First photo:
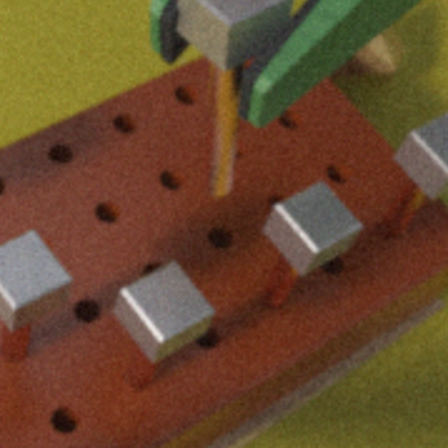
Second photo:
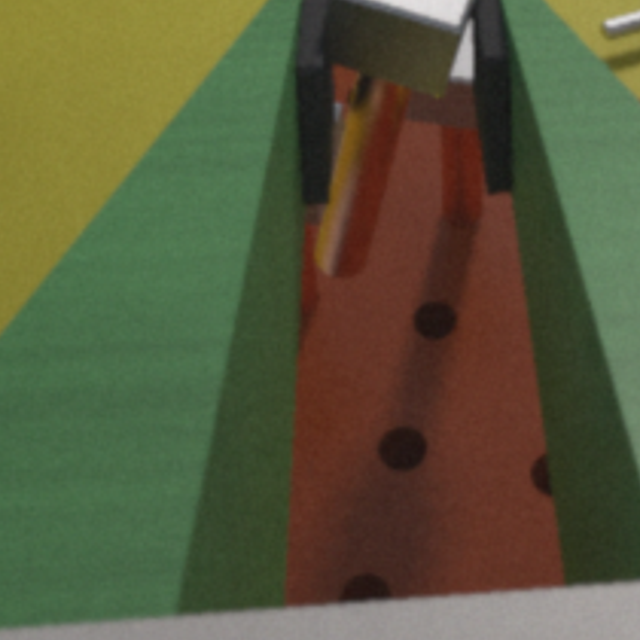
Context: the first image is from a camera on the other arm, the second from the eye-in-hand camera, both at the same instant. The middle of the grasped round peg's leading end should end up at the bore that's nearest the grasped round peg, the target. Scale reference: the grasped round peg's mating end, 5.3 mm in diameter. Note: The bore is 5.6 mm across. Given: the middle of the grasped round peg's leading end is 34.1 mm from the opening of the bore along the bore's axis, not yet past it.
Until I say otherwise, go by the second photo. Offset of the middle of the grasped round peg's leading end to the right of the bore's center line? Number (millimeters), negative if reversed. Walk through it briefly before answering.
Leading end at (341, 256), bore at (402, 448)
Gap along the axis ≈ 34.1 mm
Pushed straight in, it lands at (357, 454)
Its miss has a component of 46.2 px left
Scale that way ≈ 8.81 px/mm
Offset = 46.2 / 8.81 = 5.2 mm
Answer: -5.2

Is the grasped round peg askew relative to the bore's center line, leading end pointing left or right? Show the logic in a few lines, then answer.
Leading end at (341, 256)
30 mm back along its center line: (395, 39)
If it were straight, that would be at (323, 39)
The difference has a component of 71.3 px right
At about 11.04 px/mm, that's 71.3 / 11.04 = 6.5 mm
Its back end leans asin(6.5 / 30) = 13° that way, so its leading end points left
Answer: Left

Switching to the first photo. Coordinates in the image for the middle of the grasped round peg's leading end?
(216, 185)

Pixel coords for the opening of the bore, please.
(155, 273)

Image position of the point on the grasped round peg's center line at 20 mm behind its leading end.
(225, 92)

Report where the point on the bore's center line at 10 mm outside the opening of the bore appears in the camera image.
(165, 246)

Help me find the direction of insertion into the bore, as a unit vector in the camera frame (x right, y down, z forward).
[-0.15, 0.40, 0.90]

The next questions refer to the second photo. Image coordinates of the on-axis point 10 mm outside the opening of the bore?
(400, 395)

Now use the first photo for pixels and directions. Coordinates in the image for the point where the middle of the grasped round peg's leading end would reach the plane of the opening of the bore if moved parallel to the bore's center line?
(175, 287)

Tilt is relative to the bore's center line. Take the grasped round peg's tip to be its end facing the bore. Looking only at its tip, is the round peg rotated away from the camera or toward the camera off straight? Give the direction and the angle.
Toward the camera, 4°
